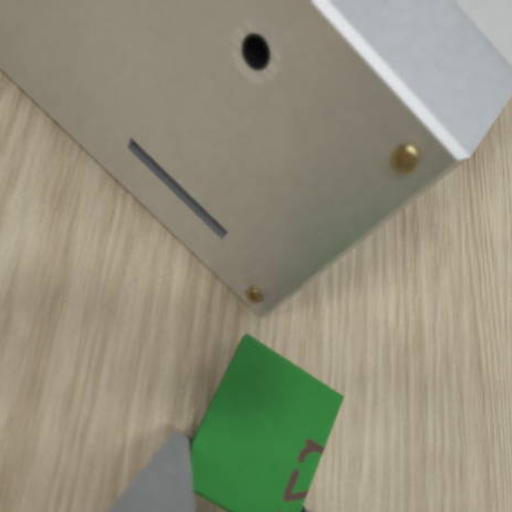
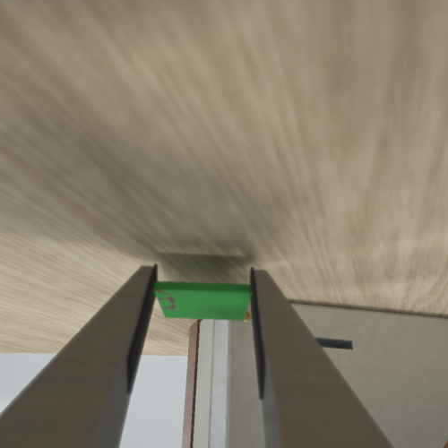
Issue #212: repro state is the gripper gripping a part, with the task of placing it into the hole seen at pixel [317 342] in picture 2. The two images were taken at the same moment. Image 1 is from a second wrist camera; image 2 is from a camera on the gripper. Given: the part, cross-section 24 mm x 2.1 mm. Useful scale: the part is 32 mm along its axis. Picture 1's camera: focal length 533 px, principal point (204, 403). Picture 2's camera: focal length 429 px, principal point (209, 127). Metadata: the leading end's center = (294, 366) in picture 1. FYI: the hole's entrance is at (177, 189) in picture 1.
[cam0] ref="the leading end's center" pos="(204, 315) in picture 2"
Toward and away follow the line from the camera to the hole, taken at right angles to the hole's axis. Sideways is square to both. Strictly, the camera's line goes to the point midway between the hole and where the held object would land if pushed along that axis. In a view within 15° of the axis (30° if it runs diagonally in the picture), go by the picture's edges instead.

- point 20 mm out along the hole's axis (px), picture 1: (110, 251)
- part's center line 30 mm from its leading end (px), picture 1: (235, 502)
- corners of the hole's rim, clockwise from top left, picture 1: (130, 137), (228, 232), (222, 239), (126, 147)
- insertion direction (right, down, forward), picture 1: [0.56, -0.71, 0.43]
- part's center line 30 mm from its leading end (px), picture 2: (202, 289)
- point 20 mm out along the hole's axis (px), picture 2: (344, 333)
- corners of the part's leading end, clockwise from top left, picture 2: (165, 310), (244, 313), (244, 320), (165, 317)
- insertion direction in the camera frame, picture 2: [-0.19, 0.54, 0.82]
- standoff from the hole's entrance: 8.6 mm
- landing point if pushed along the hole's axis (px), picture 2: (199, 320)
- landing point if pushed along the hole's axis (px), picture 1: (314, 338)
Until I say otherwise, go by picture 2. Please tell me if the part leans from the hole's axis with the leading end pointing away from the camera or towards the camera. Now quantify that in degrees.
away, 10°
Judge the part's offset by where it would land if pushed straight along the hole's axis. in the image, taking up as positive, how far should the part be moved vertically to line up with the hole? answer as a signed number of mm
-21.7 mm
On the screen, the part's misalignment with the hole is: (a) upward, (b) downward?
(a) upward
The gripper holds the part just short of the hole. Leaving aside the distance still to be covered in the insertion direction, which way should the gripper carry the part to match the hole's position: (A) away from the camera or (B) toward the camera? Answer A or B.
A
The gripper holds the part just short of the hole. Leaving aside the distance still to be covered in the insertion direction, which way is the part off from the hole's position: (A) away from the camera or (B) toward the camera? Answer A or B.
B
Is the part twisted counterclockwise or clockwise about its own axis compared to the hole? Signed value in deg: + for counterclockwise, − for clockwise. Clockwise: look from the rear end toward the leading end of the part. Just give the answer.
1
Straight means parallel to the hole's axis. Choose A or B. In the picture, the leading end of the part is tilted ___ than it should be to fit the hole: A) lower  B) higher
A
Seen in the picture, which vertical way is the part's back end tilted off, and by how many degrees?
Up, 7°
